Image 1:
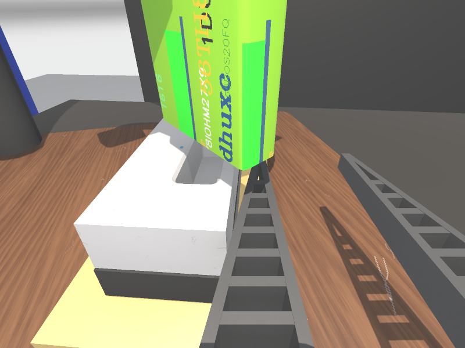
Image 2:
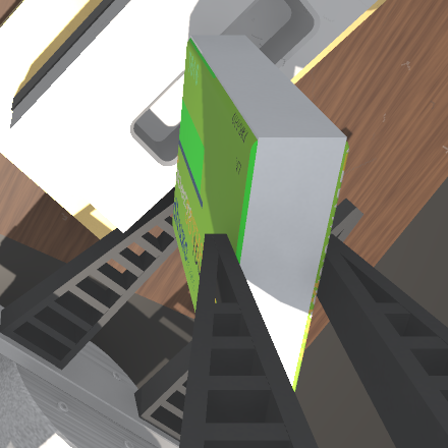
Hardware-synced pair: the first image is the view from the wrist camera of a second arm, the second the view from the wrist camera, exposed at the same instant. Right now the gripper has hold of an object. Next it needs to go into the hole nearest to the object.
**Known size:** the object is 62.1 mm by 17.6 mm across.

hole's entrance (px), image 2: [221, 78]
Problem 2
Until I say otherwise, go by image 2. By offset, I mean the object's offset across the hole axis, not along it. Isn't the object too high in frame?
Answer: No
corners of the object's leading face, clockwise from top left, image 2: [187, 35], [248, 35], [224, 228], [171, 228]
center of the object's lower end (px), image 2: [207, 139]
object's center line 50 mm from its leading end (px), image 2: [240, 211]
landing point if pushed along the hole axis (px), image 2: [197, 125]
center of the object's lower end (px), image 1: [211, 134]
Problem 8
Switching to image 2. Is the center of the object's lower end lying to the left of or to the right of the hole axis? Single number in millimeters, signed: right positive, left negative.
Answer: -7
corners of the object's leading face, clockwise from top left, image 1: [161, 118], [190, 109], [276, 154], [243, 172]
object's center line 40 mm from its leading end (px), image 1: [203, 35]
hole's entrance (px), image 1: [206, 148]
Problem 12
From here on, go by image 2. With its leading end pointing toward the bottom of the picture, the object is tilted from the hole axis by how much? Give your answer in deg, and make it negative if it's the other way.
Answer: -2
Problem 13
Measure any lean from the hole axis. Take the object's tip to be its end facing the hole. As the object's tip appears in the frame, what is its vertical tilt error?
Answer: Tip tilted up
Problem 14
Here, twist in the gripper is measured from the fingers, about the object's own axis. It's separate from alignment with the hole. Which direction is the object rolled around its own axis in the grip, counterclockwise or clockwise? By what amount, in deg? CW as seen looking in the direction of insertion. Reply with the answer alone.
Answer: 0°
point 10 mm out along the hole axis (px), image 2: [229, 85]
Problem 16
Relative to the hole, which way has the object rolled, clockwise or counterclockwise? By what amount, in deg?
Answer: counterclockwise, 44°
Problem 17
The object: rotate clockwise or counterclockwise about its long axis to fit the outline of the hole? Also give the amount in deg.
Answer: clockwise, 44°
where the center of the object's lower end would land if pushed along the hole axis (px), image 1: [213, 163]
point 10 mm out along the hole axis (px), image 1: [205, 131]
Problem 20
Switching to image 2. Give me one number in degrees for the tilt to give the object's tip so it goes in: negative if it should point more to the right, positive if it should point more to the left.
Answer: +2°
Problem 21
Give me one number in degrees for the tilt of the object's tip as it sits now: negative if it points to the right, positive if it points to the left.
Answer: -2°
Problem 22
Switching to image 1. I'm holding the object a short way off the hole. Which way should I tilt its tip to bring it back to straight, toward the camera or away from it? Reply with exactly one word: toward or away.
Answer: toward
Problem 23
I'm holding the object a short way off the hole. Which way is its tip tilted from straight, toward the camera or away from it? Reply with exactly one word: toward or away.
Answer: away
